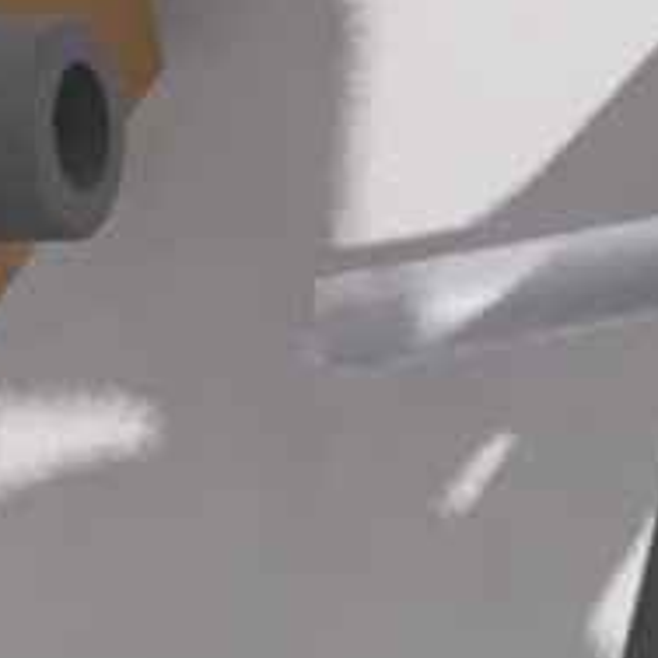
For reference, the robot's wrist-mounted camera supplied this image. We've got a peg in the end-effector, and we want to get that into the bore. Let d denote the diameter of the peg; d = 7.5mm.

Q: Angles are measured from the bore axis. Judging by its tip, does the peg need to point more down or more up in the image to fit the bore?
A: up
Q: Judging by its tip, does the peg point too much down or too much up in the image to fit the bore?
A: down
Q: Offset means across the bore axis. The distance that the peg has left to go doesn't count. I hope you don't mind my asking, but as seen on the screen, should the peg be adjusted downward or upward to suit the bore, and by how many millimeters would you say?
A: Upward, 14 mm
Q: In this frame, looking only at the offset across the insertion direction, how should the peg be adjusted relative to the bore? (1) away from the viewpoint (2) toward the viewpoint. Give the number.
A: 2
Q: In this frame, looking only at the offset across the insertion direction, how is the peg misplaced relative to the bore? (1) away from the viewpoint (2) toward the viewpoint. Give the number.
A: 1
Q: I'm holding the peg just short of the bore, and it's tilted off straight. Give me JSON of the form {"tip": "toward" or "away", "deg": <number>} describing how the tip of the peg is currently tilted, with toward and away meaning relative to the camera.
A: {"tip": "toward", "deg": 3}
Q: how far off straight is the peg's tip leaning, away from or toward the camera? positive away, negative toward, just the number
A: -3°
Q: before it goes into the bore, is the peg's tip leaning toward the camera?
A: yes
